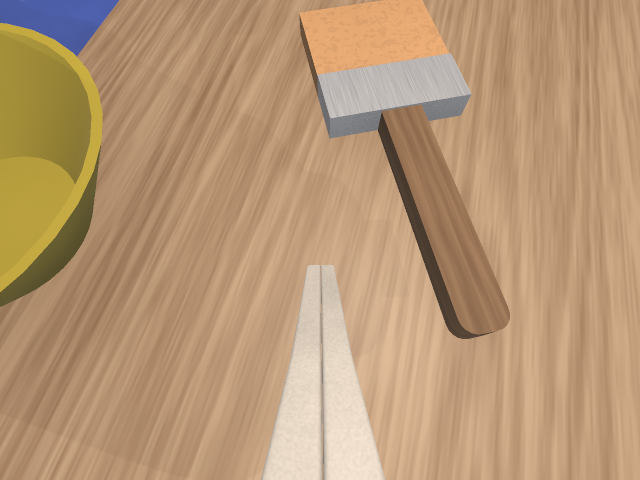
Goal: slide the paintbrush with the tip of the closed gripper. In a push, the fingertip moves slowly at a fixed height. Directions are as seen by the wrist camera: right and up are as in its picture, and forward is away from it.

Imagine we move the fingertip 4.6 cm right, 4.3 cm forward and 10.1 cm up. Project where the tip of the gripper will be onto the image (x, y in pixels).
(413, 57)

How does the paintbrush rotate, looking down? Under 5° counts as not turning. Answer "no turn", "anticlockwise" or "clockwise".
no turn
